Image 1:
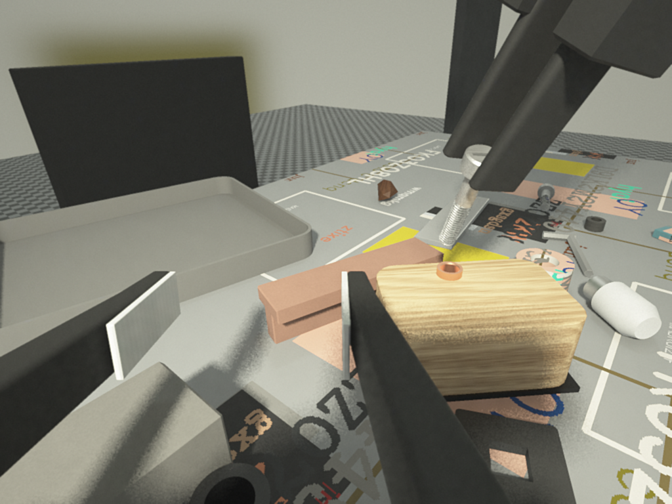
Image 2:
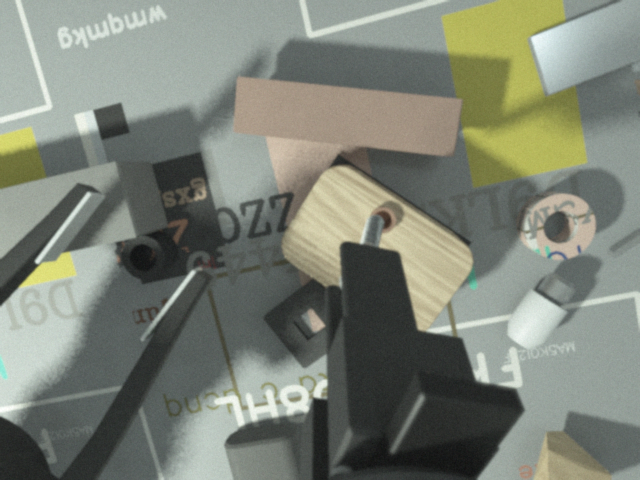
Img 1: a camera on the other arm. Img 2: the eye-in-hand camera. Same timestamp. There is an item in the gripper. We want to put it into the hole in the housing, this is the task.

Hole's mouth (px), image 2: [382, 220]
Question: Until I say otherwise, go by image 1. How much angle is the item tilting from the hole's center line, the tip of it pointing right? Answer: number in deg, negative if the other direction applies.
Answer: -13
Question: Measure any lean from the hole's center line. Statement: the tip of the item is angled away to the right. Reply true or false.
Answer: false
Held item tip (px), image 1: [446, 240]
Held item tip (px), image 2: [375, 222]
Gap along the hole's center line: 16 mm
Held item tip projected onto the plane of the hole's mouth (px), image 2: [375, 218]
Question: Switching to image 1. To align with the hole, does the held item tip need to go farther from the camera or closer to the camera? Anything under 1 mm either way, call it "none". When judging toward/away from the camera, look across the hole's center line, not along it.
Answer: Farther
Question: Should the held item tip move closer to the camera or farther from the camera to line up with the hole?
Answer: Farther
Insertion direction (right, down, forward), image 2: [0.10, -0.16, 0.98]
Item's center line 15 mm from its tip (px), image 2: [371, 238]
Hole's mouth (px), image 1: [449, 267]
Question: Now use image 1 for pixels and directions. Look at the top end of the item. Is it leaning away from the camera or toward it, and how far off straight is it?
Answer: Toward the camera, 18 degrees
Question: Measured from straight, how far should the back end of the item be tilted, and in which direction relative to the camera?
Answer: 18°, away from the camera
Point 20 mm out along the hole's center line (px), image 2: [383, 226]
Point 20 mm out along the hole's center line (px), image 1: [454, 231]
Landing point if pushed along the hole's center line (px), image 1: [443, 269]
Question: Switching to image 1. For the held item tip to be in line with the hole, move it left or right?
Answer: Right
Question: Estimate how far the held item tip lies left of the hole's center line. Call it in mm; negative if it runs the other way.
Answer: 3
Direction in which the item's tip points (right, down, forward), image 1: [-0.10, 0.65, 0.75]
